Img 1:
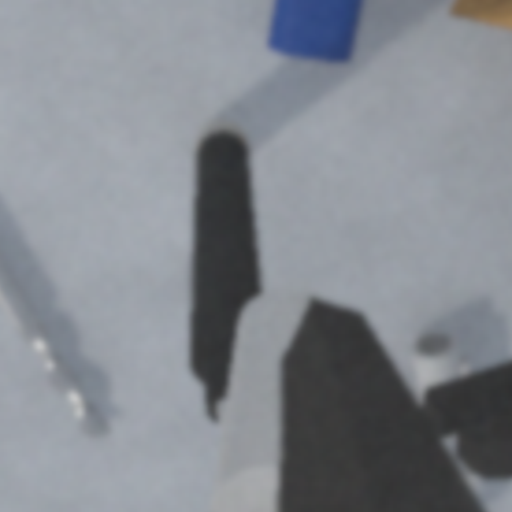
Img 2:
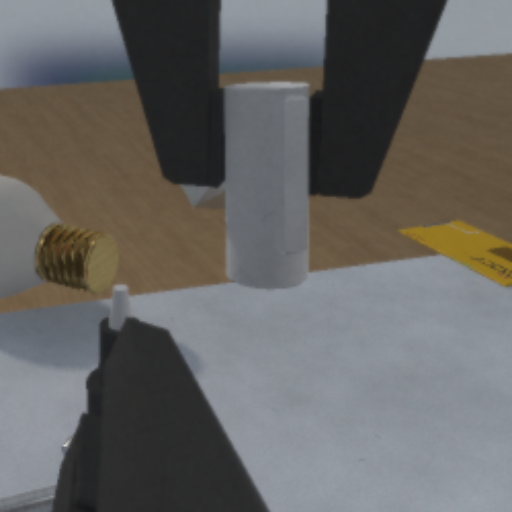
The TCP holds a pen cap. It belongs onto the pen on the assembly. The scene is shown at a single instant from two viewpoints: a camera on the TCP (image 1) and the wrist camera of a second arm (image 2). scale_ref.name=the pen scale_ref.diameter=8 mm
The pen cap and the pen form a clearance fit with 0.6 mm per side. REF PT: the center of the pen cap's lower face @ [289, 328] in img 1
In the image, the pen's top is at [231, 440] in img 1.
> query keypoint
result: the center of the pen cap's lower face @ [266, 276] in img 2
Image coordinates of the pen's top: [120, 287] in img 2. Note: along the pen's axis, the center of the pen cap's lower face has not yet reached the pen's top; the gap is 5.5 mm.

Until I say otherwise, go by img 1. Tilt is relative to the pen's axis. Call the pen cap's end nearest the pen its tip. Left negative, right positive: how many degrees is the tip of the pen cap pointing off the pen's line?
6.9°
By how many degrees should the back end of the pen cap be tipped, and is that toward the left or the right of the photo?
6.9°, toward the right.
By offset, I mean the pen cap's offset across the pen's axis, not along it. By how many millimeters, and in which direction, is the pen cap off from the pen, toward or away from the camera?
22.0 mm toward the camera
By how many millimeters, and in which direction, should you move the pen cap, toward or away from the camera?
22.0 mm away from the camera
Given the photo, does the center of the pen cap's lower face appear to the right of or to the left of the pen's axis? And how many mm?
8.4 mm right
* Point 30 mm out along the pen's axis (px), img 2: [118, 110]
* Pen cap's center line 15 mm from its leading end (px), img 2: [266, 180]
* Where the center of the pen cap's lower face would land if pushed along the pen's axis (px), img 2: [264, 308]
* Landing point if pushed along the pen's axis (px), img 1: [286, 303]
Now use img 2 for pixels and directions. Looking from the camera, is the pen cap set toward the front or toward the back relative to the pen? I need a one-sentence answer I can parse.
It is set toward the front.
